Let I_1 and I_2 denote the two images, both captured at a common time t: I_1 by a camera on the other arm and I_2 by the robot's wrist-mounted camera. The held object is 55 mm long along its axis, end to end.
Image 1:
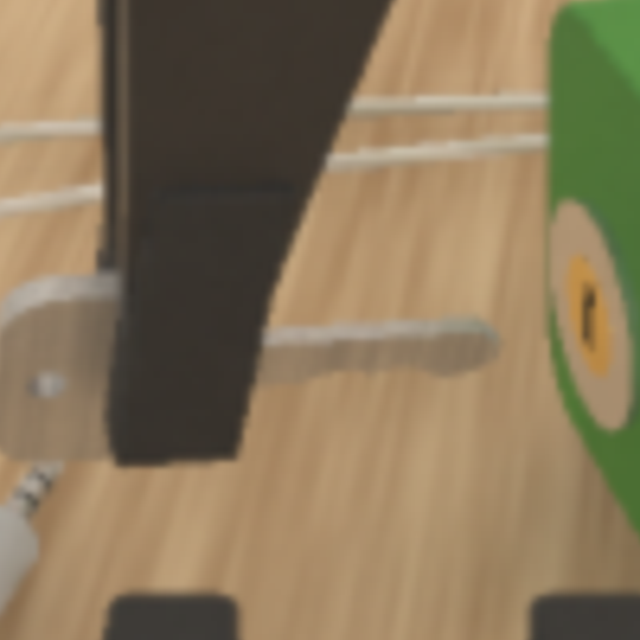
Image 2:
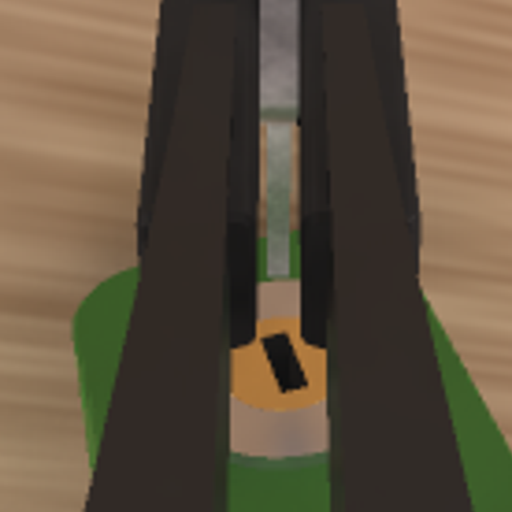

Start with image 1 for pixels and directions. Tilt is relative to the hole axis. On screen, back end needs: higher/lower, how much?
Lower, 8°
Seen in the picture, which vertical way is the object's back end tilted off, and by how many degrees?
Up, 8°
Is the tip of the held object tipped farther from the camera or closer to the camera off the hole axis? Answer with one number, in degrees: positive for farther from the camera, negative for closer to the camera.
5
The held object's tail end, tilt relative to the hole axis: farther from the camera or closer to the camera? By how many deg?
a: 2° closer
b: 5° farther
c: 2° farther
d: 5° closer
d
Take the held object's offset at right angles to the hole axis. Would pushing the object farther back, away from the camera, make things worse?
Yes
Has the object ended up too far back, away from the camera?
Yes
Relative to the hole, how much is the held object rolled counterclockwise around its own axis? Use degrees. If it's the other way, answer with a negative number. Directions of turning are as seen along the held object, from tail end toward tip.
-16
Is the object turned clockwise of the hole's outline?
Yes.
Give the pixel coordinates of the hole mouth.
x=589, y=315
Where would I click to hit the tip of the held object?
x=497, y=345
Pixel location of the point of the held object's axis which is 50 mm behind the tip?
x=38, y=374
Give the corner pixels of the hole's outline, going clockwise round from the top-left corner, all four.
x=584, y=276, x=594, y=291, x=593, y=354, x=583, y=339
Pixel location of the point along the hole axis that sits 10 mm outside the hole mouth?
x=502, y=334
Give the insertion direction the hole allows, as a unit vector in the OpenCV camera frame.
[0.96, -0.21, 0.19]
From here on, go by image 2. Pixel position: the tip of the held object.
x=278, y=267
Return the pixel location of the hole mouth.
x=284, y=362
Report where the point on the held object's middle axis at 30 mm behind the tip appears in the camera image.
x=278, y=35
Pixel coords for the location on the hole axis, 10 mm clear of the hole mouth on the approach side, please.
x=278, y=282
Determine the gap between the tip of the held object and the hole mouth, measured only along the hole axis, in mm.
10.4 mm
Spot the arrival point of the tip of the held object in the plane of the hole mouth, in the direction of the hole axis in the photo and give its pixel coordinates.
x=284, y=349
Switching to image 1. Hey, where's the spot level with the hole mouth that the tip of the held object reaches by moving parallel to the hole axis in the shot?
x=587, y=326
